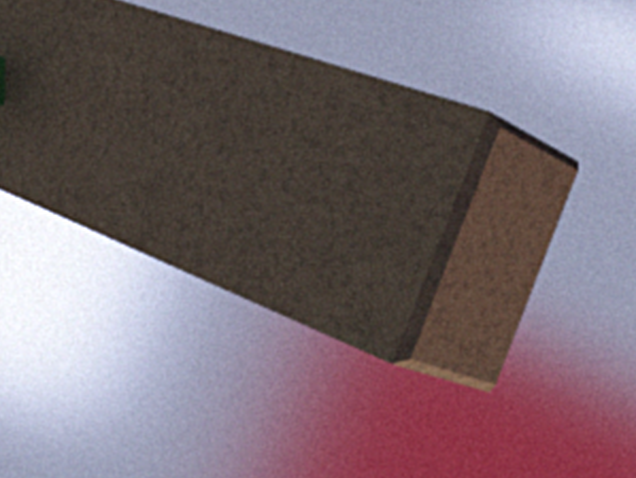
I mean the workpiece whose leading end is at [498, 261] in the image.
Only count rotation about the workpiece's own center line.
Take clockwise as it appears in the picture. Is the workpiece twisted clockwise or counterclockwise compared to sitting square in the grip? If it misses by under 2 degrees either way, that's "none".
clockwise
